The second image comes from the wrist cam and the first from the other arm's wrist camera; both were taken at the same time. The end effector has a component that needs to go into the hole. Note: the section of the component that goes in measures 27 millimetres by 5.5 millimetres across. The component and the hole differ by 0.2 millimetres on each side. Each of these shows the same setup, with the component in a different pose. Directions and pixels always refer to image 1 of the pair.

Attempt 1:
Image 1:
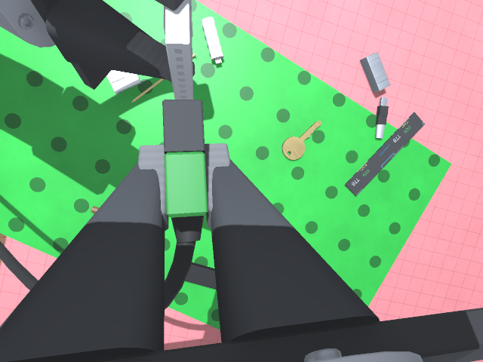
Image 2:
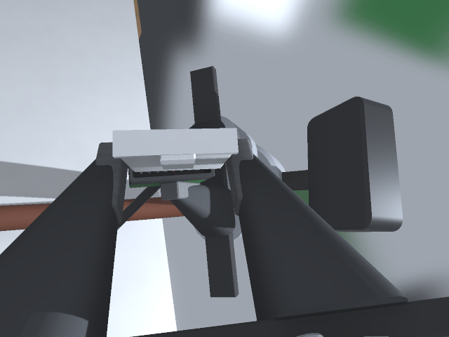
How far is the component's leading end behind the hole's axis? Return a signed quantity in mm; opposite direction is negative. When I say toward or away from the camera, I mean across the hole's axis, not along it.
0.0

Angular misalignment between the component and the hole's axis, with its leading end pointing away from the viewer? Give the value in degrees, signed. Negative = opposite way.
-8.7

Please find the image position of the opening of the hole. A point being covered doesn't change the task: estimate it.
(183, 119)

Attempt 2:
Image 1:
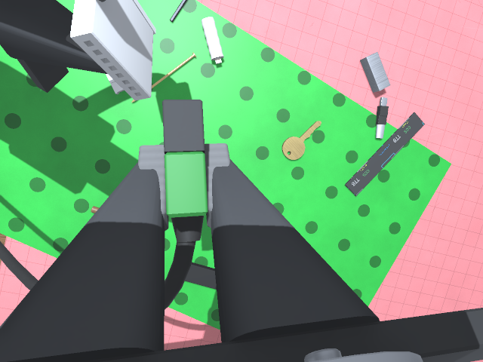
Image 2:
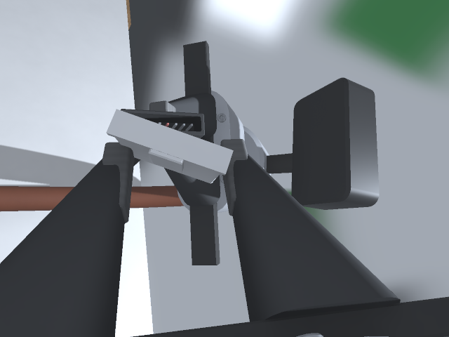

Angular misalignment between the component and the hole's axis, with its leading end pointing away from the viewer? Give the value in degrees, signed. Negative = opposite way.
-12.1

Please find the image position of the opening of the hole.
(183, 119)

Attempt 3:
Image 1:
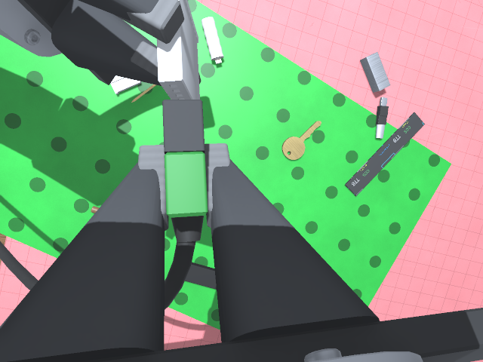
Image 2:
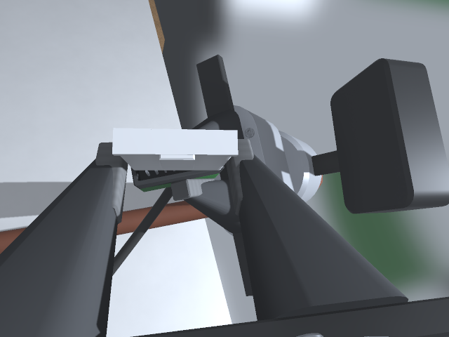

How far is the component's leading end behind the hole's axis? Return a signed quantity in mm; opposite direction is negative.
0.0

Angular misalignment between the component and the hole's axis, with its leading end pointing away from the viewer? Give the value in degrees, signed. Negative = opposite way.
0.0

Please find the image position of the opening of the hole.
(183, 119)
